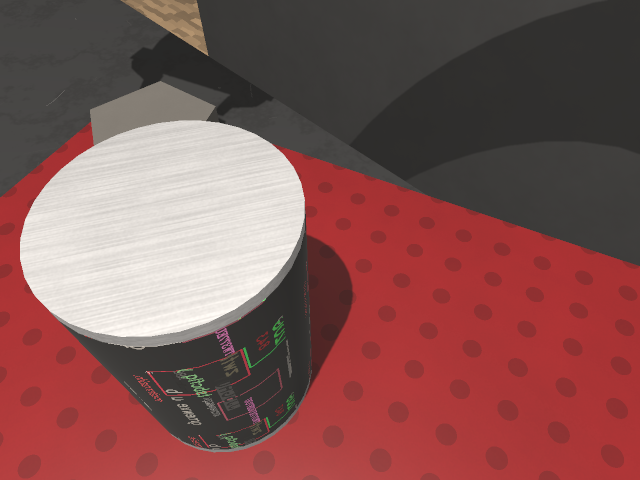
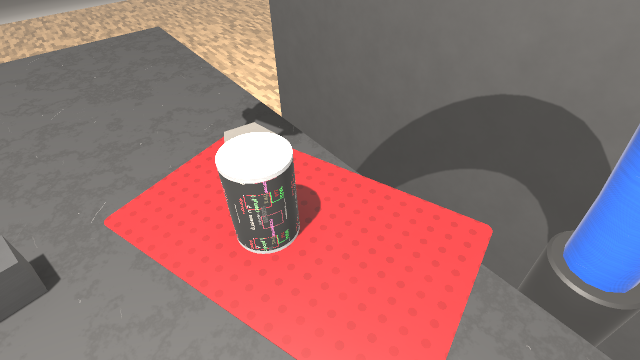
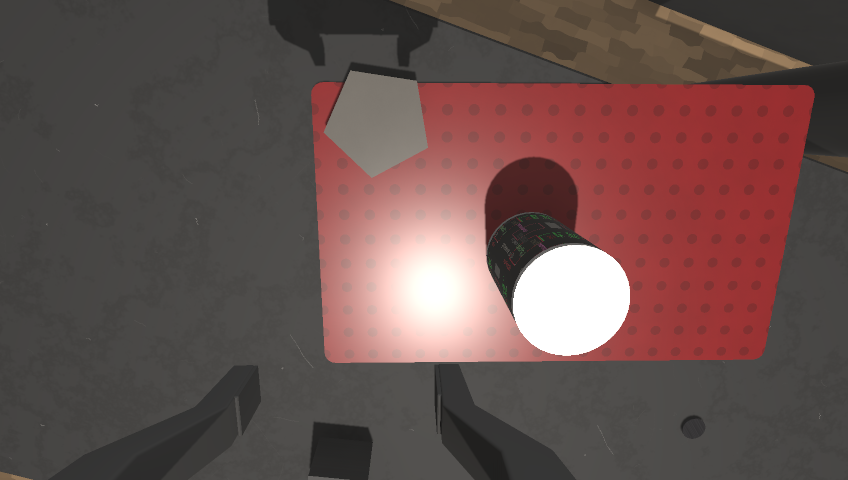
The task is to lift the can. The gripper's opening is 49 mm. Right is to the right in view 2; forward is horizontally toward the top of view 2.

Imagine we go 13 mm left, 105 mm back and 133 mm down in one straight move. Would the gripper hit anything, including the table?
No
